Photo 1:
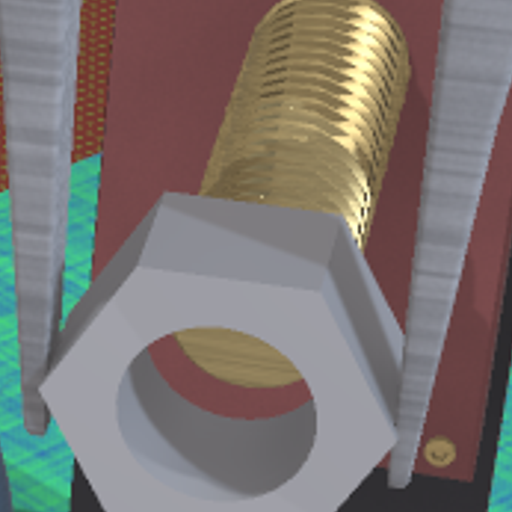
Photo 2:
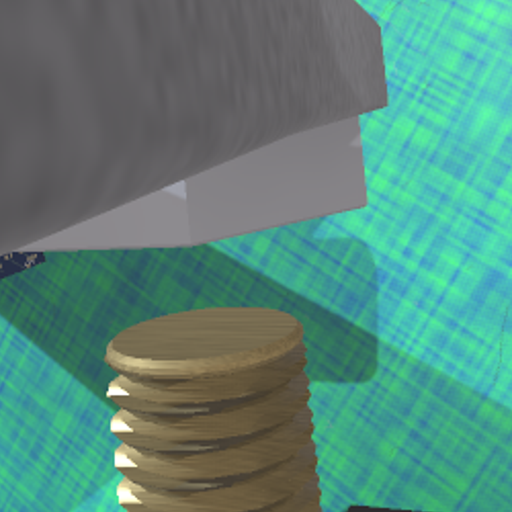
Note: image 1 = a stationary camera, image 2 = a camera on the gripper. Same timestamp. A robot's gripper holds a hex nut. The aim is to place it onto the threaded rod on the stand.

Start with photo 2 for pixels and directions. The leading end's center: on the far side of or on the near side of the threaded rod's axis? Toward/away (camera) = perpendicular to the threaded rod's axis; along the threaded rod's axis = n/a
near side

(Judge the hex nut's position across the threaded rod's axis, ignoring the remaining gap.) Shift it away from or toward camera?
Away

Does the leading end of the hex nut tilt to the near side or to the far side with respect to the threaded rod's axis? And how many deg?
0.6 degrees to the far side

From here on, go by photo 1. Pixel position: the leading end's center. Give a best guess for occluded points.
(241, 335)

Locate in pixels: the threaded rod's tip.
(252, 314)

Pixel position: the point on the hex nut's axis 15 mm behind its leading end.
(222, 393)

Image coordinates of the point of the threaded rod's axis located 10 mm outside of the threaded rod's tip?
(241, 352)

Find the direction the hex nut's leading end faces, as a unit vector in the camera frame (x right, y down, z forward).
[0.27, -0.51, 0.82]

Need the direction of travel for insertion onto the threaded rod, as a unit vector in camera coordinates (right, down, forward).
[0.26, -0.52, 0.81]

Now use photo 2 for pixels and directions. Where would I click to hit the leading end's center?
(172, 216)

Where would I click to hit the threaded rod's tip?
(204, 330)

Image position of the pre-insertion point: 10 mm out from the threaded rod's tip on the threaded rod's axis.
(196, 245)

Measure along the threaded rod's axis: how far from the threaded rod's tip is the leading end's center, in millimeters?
14.2 mm

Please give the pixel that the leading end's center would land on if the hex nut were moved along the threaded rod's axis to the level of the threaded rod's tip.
(184, 343)

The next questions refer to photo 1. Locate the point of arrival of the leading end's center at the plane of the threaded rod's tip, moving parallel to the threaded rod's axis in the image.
(257, 281)
